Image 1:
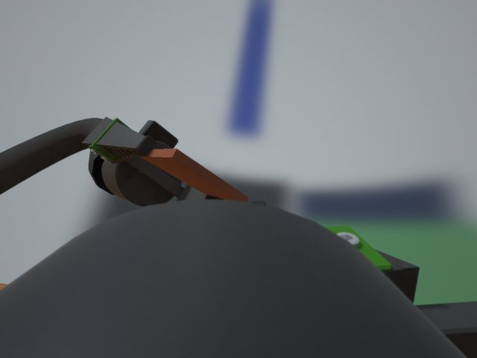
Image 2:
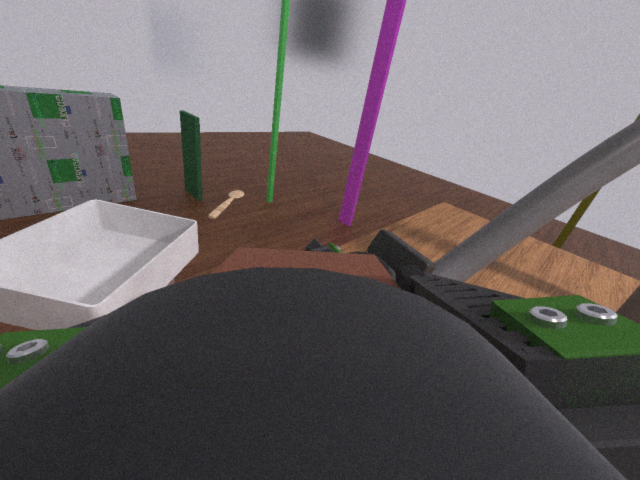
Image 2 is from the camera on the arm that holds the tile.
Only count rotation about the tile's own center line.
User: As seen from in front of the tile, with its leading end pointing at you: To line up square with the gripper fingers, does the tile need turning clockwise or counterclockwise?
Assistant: Clockwise
